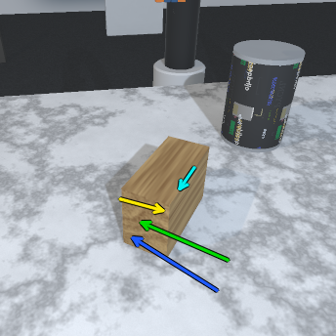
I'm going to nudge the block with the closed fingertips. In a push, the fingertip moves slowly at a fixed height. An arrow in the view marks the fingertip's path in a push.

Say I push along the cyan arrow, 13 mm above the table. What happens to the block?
It slides along with almost no turn.
